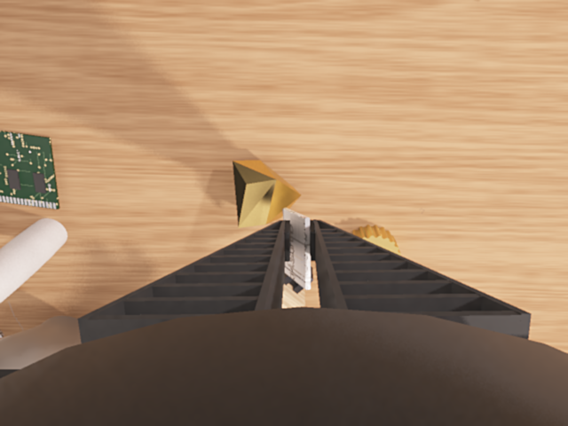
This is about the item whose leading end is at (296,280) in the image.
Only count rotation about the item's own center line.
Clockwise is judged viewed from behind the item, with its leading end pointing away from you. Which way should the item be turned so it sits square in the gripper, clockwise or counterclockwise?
clockwise
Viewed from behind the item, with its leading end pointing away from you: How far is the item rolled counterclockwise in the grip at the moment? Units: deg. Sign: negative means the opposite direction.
25
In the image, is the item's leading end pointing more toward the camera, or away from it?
away
